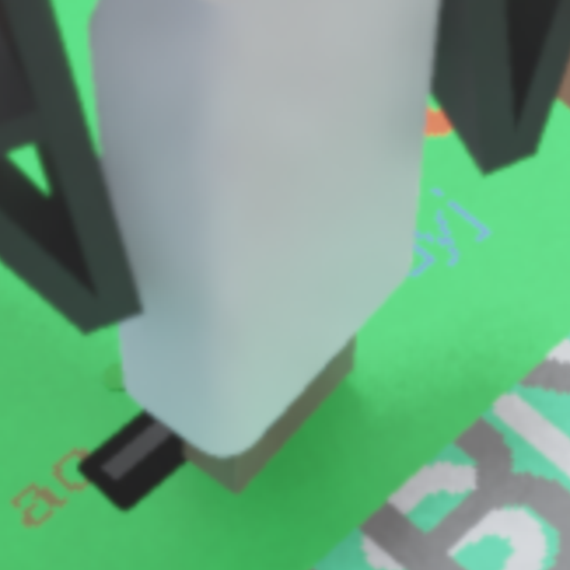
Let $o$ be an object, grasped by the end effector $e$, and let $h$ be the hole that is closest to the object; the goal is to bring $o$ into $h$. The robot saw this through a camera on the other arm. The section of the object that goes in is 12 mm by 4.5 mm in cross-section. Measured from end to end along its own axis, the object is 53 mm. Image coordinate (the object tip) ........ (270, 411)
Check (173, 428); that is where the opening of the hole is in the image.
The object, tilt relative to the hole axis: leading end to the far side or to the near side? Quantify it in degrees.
far side, 4°
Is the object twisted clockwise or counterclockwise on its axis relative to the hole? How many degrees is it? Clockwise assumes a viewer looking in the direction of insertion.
counterclockwise, 7°
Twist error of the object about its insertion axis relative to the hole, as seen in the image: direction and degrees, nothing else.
counterclockwise 7°
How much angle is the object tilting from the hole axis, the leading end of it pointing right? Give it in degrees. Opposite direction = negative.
-5
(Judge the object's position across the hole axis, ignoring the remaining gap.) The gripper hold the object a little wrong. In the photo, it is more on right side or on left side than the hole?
Right side
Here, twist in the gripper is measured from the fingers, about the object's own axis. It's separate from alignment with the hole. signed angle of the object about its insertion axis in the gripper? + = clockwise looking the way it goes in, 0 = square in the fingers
-28°
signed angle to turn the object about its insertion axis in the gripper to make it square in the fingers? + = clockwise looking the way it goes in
+28°
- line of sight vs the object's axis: 27°
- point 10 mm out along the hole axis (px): (151, 347)
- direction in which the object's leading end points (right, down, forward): [-0.12, 0.51, 0.85]
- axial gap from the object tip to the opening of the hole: 0.4 mm
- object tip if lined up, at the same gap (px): (172, 424)
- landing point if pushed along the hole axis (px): (271, 414)
